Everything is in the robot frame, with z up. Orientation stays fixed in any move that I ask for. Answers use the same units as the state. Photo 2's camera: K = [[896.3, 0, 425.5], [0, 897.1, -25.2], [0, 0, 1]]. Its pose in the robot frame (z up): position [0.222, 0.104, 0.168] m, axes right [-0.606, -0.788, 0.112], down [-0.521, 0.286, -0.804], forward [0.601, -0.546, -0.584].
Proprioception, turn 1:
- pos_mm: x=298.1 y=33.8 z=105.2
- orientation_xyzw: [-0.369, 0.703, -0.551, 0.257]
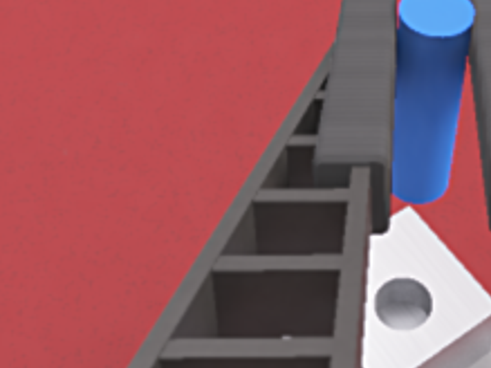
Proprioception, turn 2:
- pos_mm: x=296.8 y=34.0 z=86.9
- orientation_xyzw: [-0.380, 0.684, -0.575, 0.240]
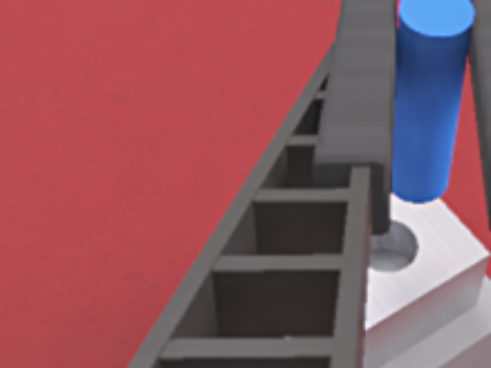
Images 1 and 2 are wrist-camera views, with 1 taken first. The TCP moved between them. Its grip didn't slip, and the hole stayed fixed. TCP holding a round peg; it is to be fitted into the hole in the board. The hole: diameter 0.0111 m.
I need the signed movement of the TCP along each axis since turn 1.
x=-1.3 y=0.2 z=-18.3
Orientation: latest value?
[-0.380, 0.684, -0.575, 0.240]
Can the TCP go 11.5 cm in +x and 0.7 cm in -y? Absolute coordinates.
x=411.8 y=27.0 z=86.9
